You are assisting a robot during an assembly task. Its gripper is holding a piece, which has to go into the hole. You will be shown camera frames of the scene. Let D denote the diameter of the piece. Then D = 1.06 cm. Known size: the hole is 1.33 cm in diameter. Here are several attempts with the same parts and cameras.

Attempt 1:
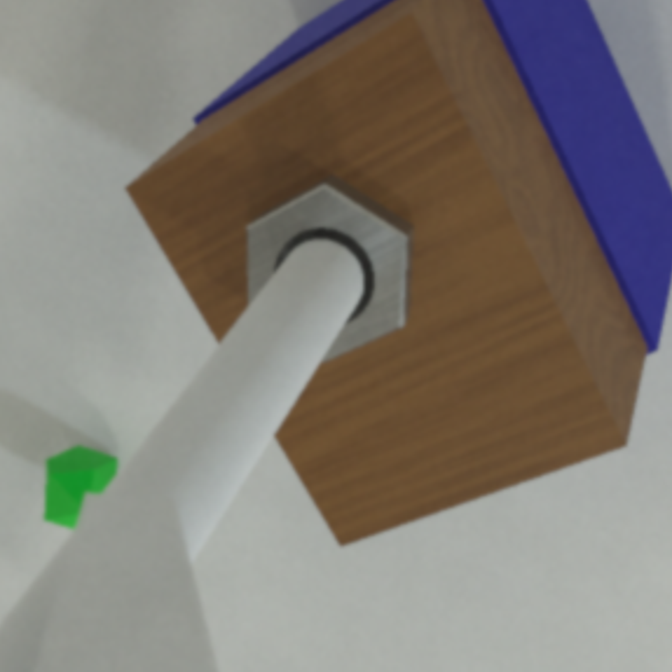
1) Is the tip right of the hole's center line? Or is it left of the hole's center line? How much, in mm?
0.0 mm

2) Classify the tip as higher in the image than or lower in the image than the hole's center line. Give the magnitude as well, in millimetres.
0.0 mm

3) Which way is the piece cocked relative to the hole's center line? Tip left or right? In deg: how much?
0°

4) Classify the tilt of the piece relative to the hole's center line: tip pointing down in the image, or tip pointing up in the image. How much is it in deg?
0°

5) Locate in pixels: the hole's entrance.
(323, 278)

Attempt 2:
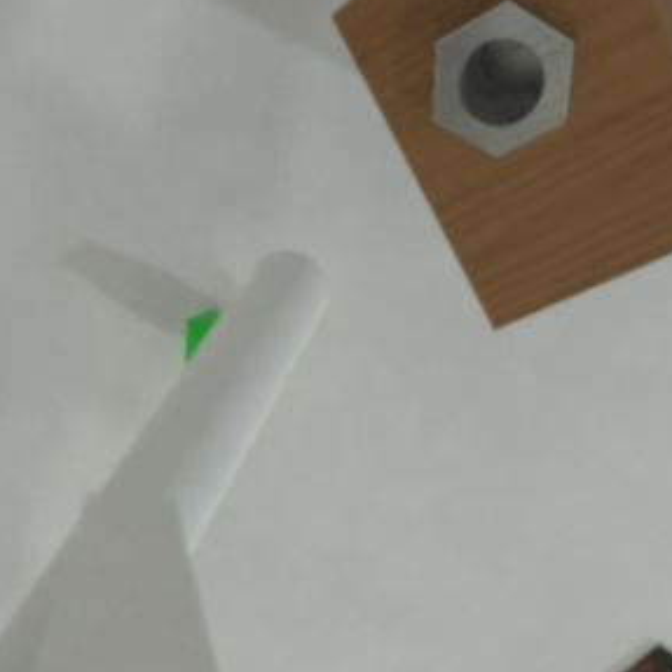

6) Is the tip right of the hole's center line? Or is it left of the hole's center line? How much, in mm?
Left, 14.5 mm

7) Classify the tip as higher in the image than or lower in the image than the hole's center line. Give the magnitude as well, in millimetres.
Lower, 10.5 mm

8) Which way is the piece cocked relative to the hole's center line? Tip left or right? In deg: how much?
Left, 3°

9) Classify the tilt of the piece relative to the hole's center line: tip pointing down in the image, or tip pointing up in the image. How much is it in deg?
Down, 1°

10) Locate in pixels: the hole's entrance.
(500, 83)

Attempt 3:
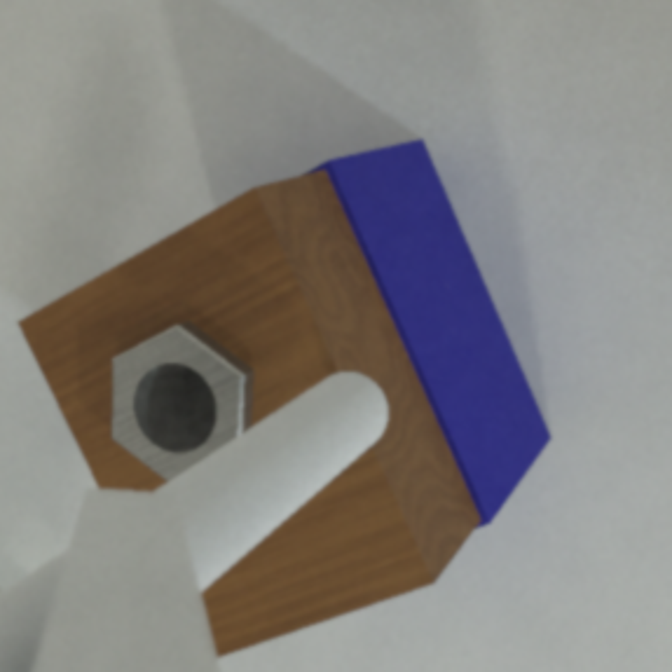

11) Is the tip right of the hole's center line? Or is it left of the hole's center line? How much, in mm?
Right, 27.1 mm

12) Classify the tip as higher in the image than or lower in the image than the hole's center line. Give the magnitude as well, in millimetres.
Higher, 3.5 mm

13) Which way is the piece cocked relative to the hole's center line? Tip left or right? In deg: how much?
0°

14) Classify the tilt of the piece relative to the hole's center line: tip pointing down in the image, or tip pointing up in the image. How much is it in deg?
0°

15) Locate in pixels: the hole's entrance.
(174, 408)

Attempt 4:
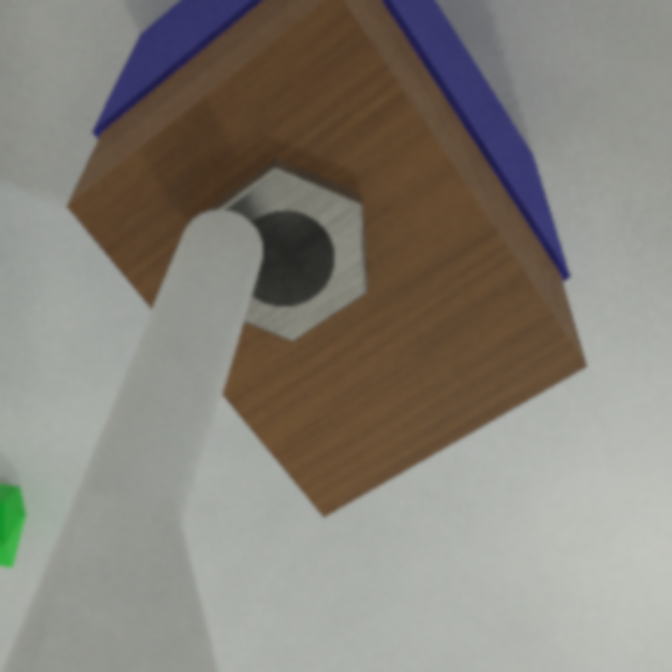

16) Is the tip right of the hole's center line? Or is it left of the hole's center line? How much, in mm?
Left, 8.2 mm

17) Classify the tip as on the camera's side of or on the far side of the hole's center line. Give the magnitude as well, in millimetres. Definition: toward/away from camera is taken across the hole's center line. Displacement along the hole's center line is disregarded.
Camera's side, 1.6 mm

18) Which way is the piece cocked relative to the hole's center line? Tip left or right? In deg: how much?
Right, 3°

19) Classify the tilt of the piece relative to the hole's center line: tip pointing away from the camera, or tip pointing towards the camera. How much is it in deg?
Towards, 2°

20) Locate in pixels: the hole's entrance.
(284, 259)

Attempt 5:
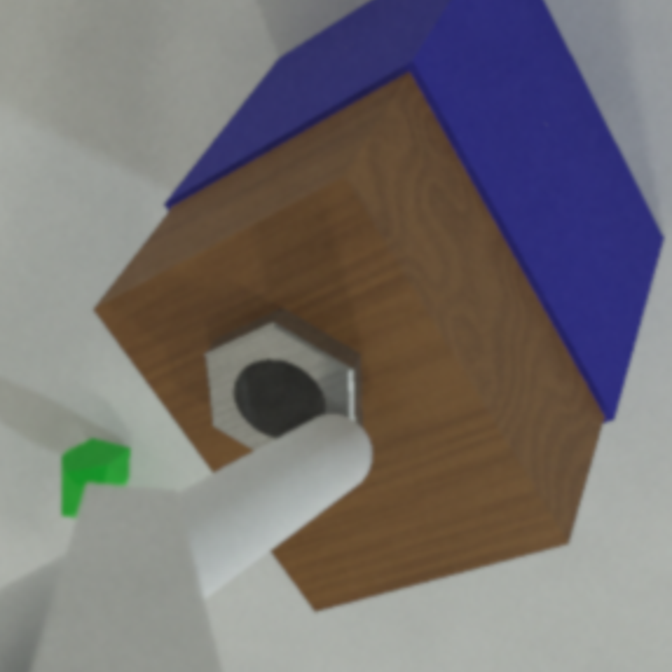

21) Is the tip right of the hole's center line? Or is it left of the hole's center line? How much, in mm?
Right, 9.9 mm

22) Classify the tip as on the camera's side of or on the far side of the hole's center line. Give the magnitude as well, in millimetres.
Far side, 1.2 mm

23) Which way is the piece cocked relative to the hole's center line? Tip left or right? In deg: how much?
Right, 11°

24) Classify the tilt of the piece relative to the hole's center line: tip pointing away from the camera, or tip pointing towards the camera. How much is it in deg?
Away, 23°

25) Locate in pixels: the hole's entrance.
(279, 400)

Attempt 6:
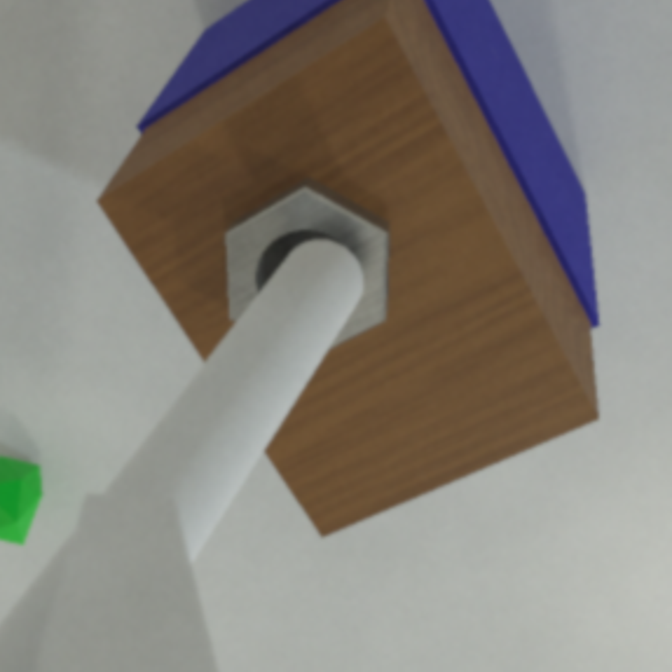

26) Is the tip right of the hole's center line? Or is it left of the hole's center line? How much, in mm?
Right, 2.1 mm

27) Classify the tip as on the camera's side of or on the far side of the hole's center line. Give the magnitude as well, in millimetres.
Camera's side, 2.0 mm

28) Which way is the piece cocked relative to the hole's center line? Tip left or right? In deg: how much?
Right, 9°

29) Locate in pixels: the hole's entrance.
(305, 279)
